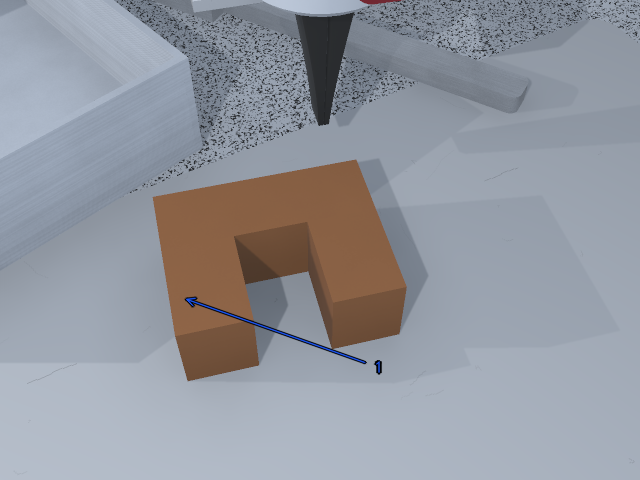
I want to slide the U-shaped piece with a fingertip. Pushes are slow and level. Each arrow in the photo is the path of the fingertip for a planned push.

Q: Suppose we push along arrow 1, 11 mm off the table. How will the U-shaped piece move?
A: It slides, and turns clockwise by about 25° (seen from above).

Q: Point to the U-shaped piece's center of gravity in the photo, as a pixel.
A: (273, 258)
